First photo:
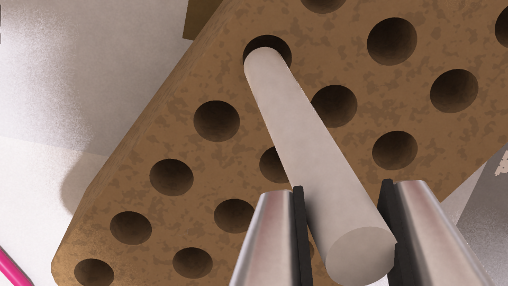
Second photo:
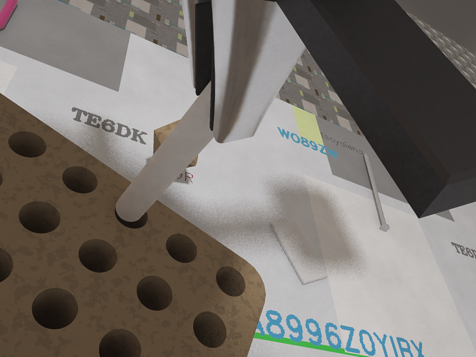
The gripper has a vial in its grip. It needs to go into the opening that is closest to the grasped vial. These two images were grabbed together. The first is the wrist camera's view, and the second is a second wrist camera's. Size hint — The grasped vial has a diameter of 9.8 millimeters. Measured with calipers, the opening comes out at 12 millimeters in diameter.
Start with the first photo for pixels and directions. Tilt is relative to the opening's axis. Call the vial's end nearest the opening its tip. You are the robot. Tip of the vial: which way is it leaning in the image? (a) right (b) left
b
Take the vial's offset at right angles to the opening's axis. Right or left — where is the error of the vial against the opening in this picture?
Left
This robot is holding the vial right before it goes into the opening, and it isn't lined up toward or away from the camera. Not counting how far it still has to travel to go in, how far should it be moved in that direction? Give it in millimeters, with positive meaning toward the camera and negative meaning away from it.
+1.3 mm
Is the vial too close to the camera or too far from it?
Too far
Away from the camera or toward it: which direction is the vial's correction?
Toward the camera.
